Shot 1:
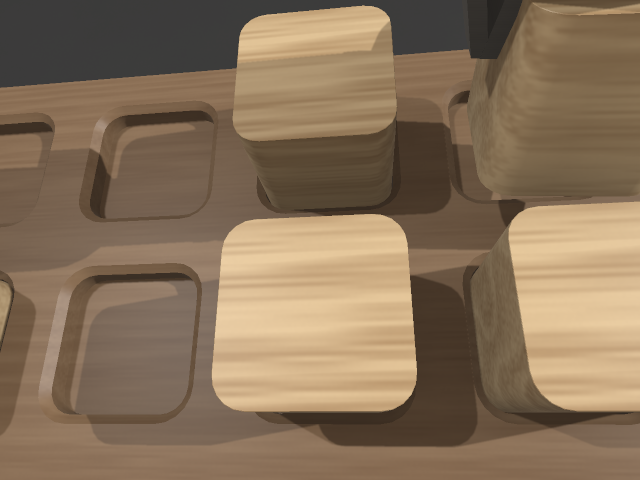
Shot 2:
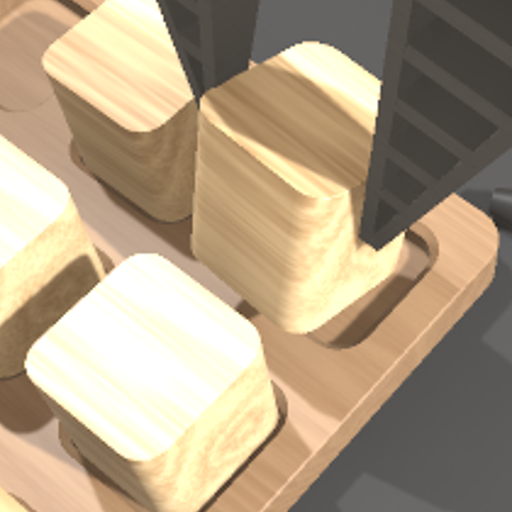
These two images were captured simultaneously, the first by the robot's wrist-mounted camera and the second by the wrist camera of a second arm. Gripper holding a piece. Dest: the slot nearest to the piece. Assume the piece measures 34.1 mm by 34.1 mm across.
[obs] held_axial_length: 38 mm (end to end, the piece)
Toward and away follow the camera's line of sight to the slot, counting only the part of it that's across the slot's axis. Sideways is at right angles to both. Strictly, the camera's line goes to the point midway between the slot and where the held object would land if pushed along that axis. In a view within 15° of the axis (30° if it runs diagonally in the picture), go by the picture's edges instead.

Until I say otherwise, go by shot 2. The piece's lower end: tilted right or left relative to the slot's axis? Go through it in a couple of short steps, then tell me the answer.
Lower end at [295, 253]
30 mm back along its center line: [313, 146]
If it were straight, that would be at [281, 167]
The difference has a component of 34.0 px right
At about 5.34 px/mm, that's 34.0 / 5.34 = 6.4 mm
Its tail end leans asin(6.4 / 30) = 12° that way, so its lower end points left
Final answer: Left
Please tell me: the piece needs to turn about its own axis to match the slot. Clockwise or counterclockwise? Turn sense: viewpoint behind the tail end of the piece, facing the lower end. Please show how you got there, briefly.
Across its lower end, its midline runs from [239, 207] to [354, 301]
Matched to the slot, that would run from [235, 209] to [357, 298]
So it's rolled about 3° clockwise
Final answer: Counterclockwise
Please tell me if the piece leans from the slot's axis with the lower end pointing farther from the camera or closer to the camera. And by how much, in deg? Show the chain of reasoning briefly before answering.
Lower end at [295, 253]
30 mm back along its center line: [313, 146]
If it were straight, that would be at [281, 167]
The difference has a component of 20.9 px farther from the camera
At about 4.3 px/mm, that's 20.9 / 4.3 = 4.9 mm
Its tail end leans asin(4.9 / 30) = 9° that way, so its lower end points closer to the camera
Final answer: Closer, 9 deg
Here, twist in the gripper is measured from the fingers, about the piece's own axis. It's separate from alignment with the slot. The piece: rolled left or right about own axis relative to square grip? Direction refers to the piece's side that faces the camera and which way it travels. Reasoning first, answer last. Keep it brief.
Across its lower end, its midline runs from [239, 207] to [354, 301]
Square in the fingers, that would run from [234, 210] to [358, 297]
So it's rolled about 5° left
Final answer: Left
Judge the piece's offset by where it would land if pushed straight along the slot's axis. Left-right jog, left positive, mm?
-8.1 mm
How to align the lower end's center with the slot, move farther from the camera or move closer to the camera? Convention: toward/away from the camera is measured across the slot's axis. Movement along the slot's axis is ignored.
Farther
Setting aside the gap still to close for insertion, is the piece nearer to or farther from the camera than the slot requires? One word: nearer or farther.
nearer
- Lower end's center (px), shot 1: [550, 139]
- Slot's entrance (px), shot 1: [520, 135]
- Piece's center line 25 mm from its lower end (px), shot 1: [594, 33]
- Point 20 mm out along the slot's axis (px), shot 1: [547, 84]
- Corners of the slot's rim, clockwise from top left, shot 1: [446, 87], [576, 77], [605, 191], [460, 198]
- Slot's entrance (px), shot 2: [333, 255]
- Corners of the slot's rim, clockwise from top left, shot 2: [223, 265], [325, 166], [441, 245], [342, 352]
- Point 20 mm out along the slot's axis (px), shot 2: [328, 204]
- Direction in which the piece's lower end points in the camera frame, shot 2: [-0.18, 0.62, 0.77]
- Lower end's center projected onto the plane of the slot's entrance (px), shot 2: [301, 289]
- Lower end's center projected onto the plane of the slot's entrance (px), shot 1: [528, 173]
